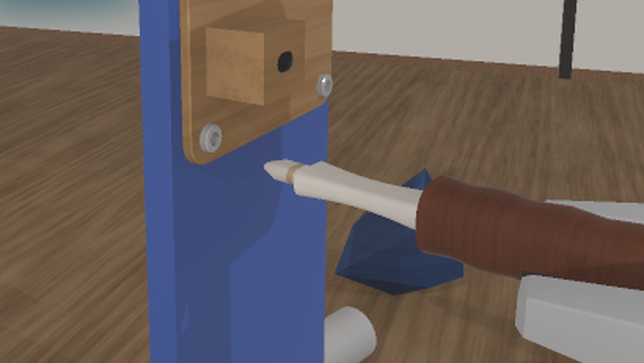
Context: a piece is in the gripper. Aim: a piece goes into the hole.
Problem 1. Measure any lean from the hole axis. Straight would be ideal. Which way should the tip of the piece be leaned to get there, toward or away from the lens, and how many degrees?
Toward the lens, 8.4°

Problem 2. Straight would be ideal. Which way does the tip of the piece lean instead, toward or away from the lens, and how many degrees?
Away from the lens, 8.4°

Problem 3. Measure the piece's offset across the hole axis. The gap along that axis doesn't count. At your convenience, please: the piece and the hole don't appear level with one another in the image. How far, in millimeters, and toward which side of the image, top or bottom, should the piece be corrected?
Toward the top, 19.3 mm

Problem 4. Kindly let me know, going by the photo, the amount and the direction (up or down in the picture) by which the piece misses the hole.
Down, 19.3 mm

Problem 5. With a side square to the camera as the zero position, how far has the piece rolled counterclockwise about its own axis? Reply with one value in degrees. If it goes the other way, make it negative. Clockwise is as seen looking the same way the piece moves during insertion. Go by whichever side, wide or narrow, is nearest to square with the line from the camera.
25.1

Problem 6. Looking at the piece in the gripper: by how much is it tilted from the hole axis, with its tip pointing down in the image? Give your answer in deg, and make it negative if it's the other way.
-1.8

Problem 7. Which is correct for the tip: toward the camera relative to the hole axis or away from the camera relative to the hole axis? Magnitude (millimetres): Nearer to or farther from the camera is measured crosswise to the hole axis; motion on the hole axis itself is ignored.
7.1 mm toward
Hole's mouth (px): [285, 61]
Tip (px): [267, 165]
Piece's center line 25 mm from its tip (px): [392, 201]
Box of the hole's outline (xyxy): [278, 52, 292, 71]
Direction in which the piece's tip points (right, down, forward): [-0.71, -0.11, 0.70]
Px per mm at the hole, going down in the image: 5.3
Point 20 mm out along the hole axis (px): [385, 75]
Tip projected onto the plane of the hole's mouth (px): [249, 161]
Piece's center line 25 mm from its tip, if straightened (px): [403, 196]
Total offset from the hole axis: 20.5 mm
